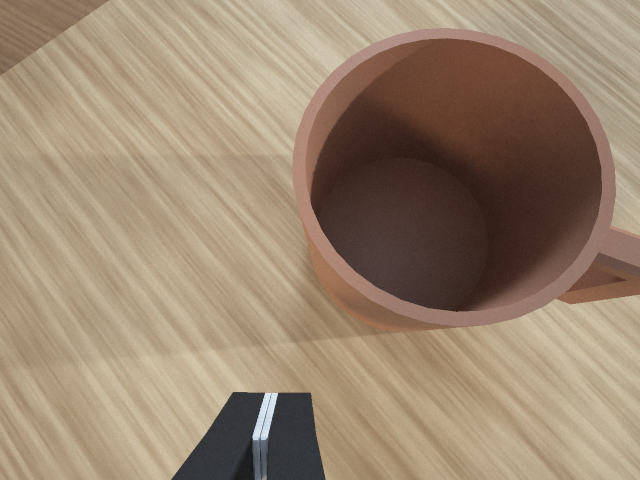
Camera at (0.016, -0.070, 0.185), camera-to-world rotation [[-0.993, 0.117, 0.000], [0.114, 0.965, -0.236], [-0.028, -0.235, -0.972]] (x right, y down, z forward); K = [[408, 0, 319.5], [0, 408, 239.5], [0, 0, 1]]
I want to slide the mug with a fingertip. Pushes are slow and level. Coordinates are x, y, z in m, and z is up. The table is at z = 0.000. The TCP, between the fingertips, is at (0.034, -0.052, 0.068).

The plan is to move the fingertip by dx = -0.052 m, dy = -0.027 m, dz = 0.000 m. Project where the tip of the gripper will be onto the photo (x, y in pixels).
(446, 291)

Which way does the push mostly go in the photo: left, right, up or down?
right

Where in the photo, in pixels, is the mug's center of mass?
(429, 222)

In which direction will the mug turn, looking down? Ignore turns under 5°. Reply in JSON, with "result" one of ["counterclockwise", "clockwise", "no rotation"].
{"result": "counterclockwise"}

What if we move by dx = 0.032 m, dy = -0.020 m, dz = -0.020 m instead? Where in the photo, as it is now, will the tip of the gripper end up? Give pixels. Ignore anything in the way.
(179, 349)

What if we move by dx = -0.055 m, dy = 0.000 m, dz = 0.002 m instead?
(476, 389)
